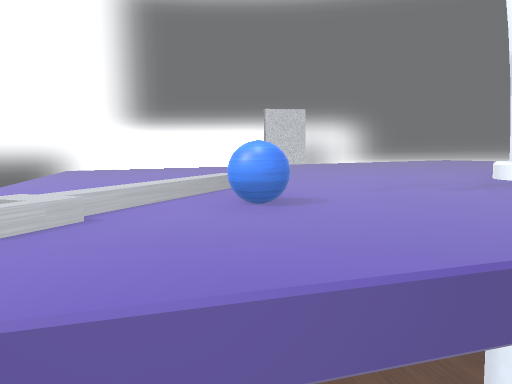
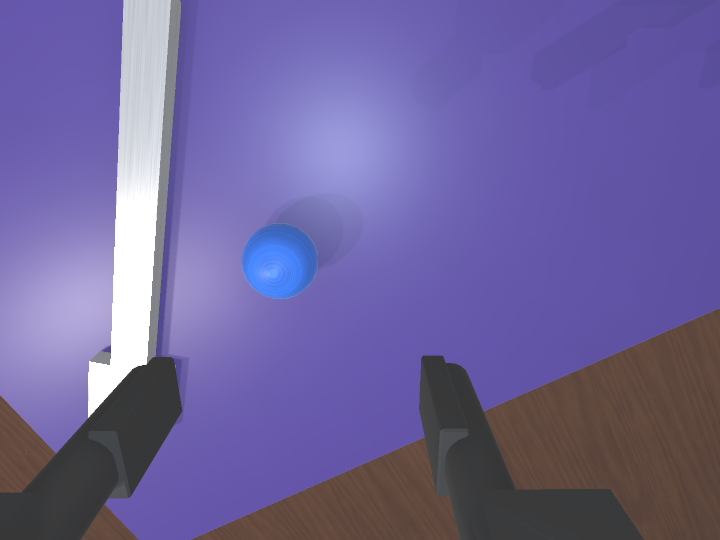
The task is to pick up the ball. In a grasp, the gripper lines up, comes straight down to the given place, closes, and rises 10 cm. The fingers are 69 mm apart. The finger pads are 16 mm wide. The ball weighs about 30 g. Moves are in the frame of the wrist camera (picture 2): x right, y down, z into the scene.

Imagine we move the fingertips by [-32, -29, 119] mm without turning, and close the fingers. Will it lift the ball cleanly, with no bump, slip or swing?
No.

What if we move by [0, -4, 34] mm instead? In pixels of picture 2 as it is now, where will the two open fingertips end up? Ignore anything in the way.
[217, 349] and [407, 348]

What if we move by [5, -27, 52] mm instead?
[243, 285] and [414, 283]

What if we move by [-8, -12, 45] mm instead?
[206, 323] and [383, 322]
